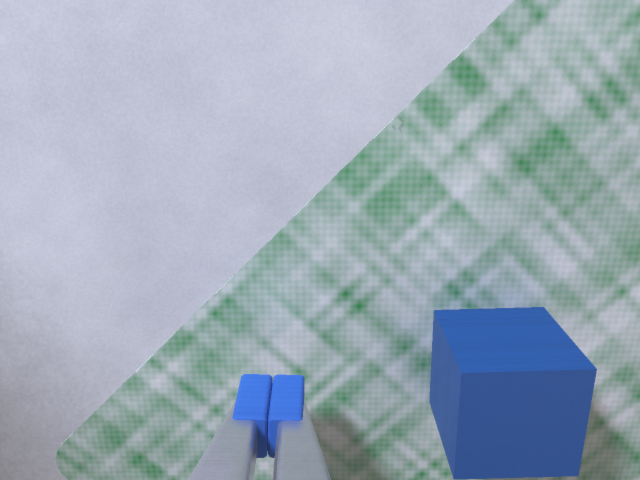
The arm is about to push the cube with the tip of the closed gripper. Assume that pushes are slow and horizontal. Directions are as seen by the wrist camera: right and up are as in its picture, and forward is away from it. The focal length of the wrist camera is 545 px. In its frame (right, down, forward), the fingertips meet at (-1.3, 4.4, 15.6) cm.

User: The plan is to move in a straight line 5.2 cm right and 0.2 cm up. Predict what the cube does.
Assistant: It slides along with almost no turn.

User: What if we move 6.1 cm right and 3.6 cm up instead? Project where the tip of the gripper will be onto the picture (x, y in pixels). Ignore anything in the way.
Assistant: (485, 268)

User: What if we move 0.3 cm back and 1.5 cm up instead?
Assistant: (272, 343)

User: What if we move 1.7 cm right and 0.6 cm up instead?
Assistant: (332, 372)
